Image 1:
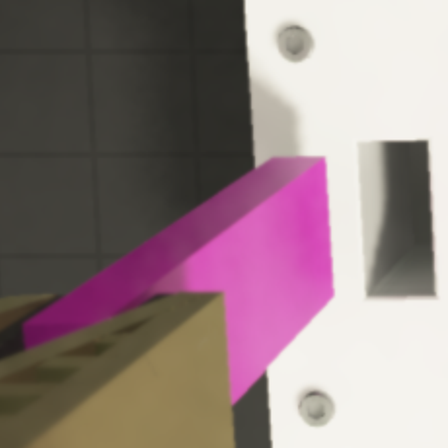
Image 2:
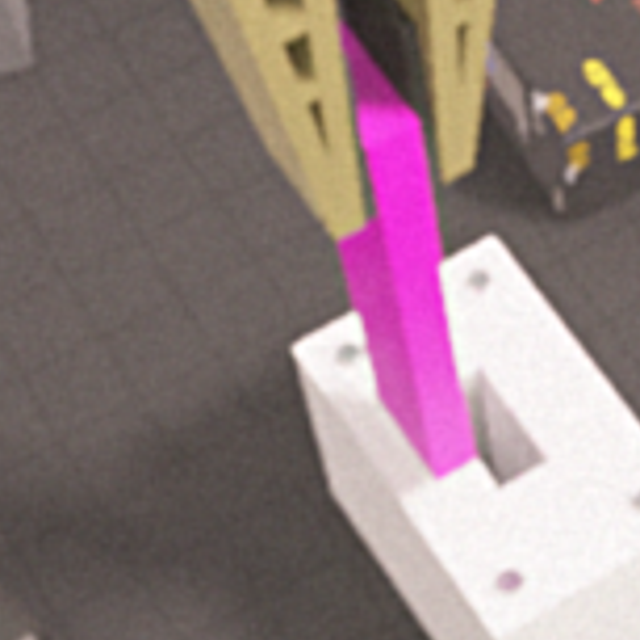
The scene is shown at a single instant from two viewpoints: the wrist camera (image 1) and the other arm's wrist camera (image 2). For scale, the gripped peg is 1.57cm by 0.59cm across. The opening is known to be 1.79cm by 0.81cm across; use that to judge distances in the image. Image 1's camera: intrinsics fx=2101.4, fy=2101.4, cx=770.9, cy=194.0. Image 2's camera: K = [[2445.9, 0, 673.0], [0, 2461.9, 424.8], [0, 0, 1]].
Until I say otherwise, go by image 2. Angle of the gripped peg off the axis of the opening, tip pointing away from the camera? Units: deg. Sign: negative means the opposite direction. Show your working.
Tip at (425, 429)
50 mm back along its center line: (381, 215)
If it were straight, that would be at (381, 205)
The difference has a component of 10.5 px toward the camera
At about 7.24 px/mm, that's 10.5 / 7.24 = 1.5 mm
Its tail end leans asin(1.5 / 50) = 2° that way, so its tip points away from the camera
Answer: 2

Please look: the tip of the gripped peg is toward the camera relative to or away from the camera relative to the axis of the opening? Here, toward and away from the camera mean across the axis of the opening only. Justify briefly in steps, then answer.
Image 2: tip at (425, 429), opening at (488, 426)
Image 1: tip at (304, 227), opening at (395, 219)
Let g be the gap along the axis, d the offset away from image 2's camera, and s the offset to the right in image 2
s ≈ -8.3 mm
In image 2 it looks 0.9 mm out along the axis: 0.51 g + 0.86 d + 0.02 s = 0.9
In image 1 it looks 7.7 mm out along the axis: 0.24 g - 0.88 d - 0.41 s = 7.7
Solving: g = 7.1 mm, d = -3.0 mm
Answer: toward

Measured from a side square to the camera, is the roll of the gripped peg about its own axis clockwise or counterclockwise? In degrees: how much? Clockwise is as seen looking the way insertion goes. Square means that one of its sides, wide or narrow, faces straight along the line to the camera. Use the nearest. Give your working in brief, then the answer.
Across its tip, its midline runs from (405, 440) to (444, 417)
Square to the camera, that would run from (403, 433) to (447, 424)
So it's rolled about 21° counterclockwise
Answer: counterclockwise, 21°
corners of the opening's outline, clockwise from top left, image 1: (355, 141), (427, 139), (435, 296), (364, 298)
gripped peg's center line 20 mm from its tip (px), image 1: (257, 266)
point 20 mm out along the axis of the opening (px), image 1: (361, 252)
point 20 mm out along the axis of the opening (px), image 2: (476, 346)
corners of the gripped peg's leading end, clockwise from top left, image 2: (375, 396), (413, 374), (475, 462), (437, 484)
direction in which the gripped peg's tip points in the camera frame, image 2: [0.01, 0.48, 0.88]
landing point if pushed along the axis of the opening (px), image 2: (430, 455)
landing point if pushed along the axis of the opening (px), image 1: (317, 216)

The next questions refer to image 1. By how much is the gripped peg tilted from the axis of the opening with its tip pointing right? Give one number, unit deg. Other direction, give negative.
1
